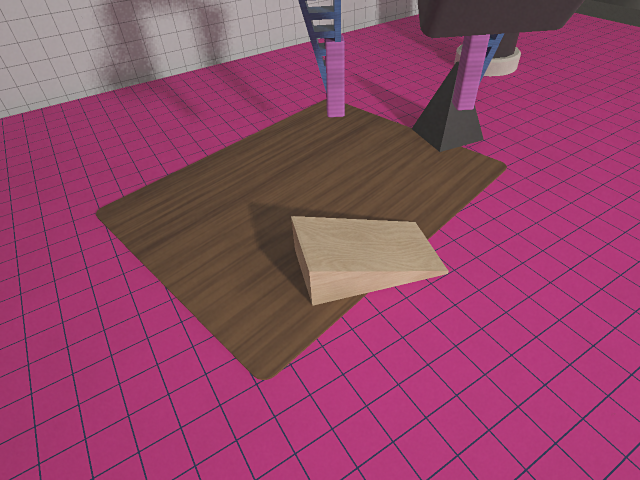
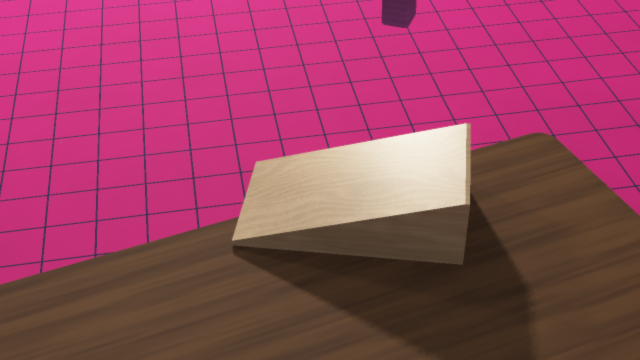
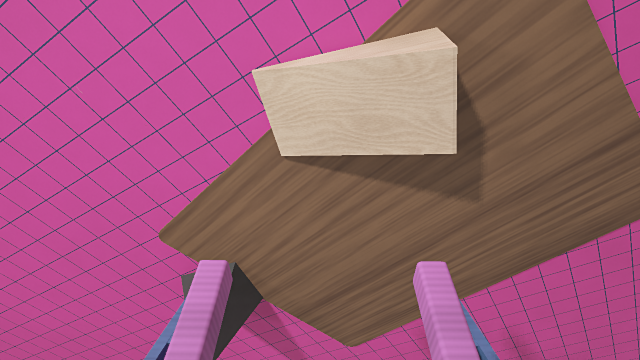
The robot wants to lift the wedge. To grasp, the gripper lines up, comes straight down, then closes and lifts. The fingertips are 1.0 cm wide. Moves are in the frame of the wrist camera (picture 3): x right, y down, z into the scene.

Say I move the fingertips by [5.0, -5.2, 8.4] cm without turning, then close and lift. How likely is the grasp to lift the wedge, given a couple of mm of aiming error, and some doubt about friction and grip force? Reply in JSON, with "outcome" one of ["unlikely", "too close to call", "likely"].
{"outcome": "unlikely"}

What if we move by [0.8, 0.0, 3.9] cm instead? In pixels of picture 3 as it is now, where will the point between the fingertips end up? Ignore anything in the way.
[338, 250]

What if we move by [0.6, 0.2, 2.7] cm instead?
[336, 259]
